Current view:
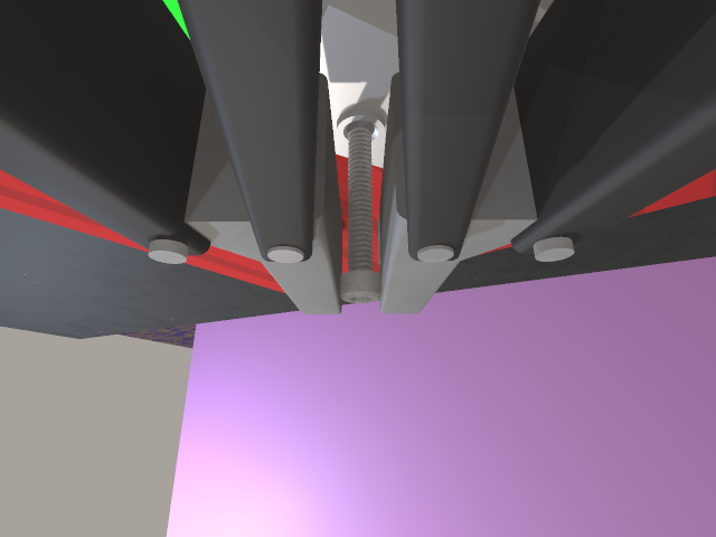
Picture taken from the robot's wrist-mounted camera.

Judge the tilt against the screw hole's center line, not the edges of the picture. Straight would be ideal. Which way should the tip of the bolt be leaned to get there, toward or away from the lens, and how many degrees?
Away from the lens, 3°
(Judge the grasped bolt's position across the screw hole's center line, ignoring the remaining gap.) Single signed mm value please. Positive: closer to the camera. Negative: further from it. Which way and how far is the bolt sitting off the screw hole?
1
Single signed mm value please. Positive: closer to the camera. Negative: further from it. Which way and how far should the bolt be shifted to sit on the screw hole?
-1
